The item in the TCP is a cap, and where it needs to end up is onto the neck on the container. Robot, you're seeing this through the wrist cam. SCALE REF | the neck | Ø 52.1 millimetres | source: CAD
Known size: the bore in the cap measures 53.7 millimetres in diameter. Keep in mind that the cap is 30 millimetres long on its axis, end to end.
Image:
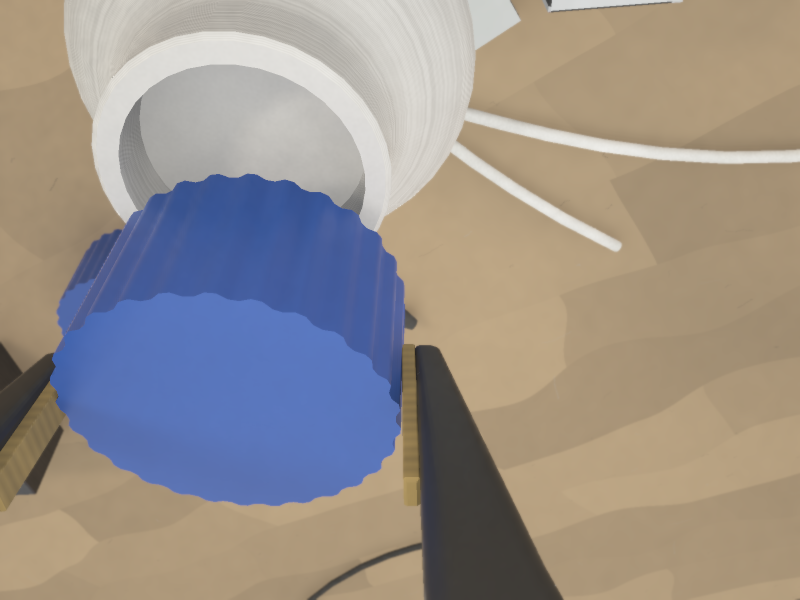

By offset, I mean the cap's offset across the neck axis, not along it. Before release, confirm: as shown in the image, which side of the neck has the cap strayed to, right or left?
Right

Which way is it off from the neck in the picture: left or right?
Right

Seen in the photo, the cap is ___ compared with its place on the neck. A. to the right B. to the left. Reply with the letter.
A

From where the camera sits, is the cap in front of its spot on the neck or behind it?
behind

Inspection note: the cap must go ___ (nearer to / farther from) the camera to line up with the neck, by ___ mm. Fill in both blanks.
Nearer to, 24 mm

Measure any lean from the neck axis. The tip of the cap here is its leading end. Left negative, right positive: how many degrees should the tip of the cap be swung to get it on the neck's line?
-2°

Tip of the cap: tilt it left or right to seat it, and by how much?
Left by 2°

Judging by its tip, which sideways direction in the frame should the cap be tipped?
Left
